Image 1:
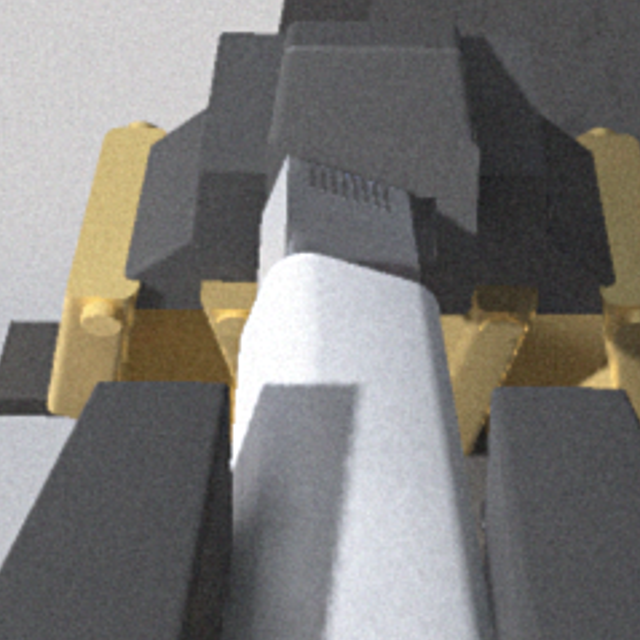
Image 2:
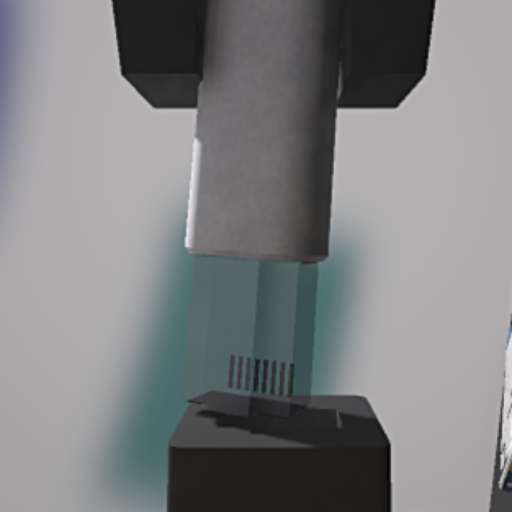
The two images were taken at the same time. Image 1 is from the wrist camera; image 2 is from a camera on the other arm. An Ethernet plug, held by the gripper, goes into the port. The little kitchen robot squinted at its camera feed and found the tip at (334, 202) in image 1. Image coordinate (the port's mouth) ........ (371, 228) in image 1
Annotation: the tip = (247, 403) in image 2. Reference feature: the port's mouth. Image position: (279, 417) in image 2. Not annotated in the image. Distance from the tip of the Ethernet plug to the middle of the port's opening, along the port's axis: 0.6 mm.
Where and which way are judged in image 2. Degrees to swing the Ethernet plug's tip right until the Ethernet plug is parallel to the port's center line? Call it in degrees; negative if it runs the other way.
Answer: 3.9

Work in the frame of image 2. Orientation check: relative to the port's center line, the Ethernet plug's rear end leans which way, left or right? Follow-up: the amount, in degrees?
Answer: 3.9° right

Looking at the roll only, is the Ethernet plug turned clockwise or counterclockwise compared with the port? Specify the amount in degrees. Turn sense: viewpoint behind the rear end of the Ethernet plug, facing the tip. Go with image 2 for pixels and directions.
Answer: 20.5° clockwise

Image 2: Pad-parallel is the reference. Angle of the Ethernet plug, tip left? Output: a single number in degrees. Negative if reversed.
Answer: 3.9

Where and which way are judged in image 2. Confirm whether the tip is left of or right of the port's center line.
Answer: left

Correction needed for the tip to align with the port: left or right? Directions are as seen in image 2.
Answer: right

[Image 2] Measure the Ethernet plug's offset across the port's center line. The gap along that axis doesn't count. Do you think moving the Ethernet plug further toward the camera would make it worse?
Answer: No
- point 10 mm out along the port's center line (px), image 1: (370, 307)
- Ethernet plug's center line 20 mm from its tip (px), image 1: (342, 373)
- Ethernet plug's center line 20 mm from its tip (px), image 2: (260, 210)
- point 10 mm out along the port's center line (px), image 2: (279, 313)
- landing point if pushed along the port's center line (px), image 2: (246, 409)
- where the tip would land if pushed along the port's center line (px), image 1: (335, 198)

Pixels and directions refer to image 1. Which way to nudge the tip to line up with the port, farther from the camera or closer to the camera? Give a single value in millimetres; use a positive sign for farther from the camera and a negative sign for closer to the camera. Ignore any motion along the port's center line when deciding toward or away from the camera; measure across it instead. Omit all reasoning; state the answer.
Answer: 3.1

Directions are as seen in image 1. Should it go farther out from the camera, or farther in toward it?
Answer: Farther out from the camera, 3.1 mm.

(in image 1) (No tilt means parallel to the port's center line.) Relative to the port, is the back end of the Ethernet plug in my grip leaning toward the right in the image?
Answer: Yes

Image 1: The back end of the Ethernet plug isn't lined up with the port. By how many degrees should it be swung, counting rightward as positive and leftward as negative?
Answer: -3.9°
